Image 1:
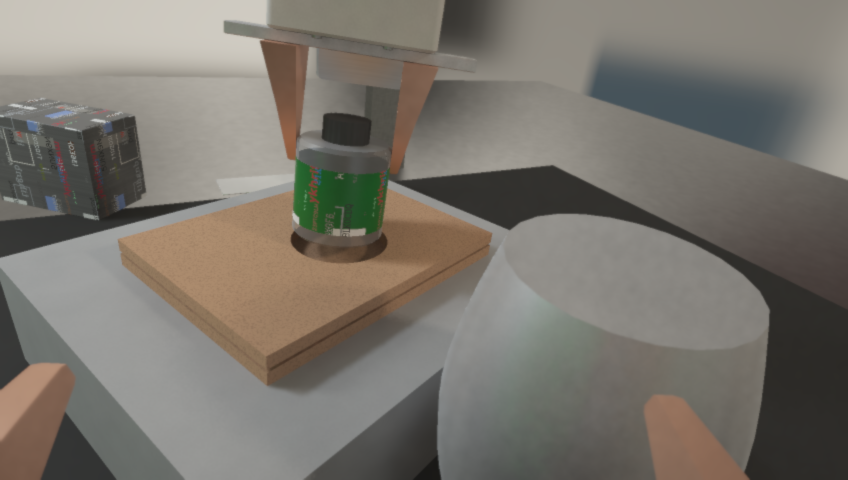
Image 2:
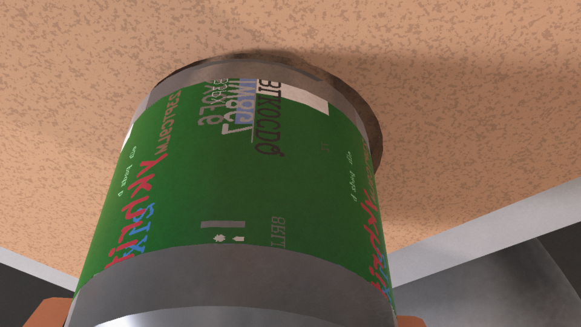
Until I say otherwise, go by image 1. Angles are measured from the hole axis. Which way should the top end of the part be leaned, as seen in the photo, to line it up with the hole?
Left
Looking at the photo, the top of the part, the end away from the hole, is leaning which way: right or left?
right
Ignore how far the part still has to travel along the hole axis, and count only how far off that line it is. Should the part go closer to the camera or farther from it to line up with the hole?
Closer
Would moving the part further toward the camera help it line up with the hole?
Yes
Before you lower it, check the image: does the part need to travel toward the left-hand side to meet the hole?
No
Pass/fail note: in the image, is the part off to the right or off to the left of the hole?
Off to the left
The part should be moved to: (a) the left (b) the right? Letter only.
b
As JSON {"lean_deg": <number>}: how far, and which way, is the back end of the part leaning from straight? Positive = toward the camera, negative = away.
{"lean_deg": -4}
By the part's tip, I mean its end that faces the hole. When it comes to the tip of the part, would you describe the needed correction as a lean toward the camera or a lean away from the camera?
Away
